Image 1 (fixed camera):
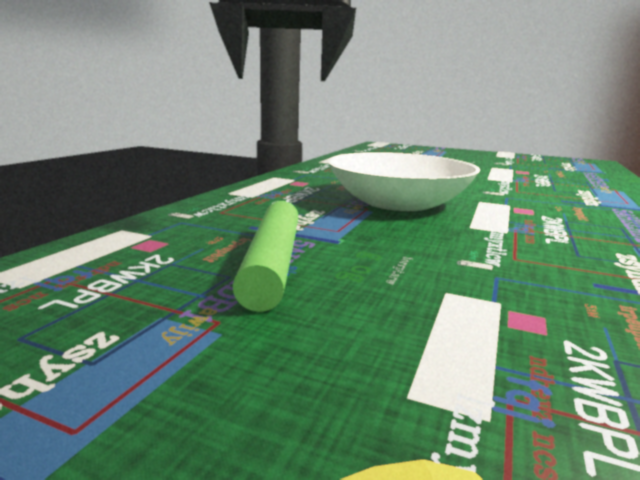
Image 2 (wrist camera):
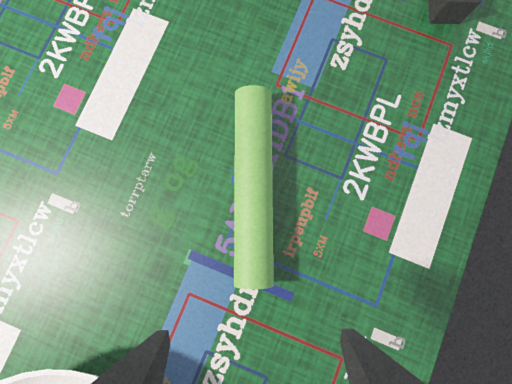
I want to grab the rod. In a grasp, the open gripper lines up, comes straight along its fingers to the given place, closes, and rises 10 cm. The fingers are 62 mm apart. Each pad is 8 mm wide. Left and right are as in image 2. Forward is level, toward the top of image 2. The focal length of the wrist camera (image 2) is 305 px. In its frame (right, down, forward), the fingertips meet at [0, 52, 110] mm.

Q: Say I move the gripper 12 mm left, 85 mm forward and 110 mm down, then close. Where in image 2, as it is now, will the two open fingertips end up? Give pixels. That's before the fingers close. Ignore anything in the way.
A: [198, 167] and [280, 166]

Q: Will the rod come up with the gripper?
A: Yes
